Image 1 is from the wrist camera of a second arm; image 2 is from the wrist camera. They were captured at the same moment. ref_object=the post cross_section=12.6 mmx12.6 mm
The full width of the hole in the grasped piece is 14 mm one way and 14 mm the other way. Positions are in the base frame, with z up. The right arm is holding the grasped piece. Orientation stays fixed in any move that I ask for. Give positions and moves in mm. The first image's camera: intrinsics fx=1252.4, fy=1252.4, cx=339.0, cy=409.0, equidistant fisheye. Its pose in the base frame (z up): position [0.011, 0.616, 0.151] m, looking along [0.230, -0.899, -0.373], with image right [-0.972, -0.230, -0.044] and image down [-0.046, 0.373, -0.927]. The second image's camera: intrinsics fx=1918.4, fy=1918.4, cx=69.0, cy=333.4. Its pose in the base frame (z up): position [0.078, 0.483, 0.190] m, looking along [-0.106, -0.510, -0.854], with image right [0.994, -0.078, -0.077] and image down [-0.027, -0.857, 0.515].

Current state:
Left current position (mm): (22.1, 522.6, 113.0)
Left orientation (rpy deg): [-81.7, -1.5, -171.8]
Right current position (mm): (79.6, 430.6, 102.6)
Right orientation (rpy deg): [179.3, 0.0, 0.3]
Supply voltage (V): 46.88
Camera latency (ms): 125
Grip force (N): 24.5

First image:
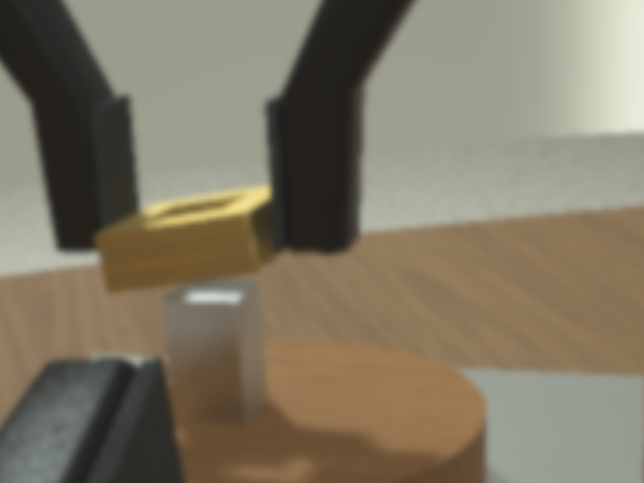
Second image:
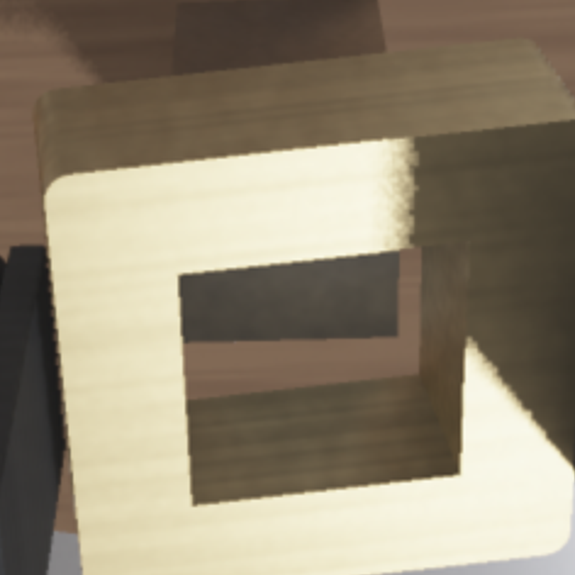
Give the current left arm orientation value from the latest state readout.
[-81.7, -1.5, -171.8]
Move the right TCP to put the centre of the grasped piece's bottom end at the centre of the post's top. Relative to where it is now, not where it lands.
(-0.3, 0.0, -4.1)
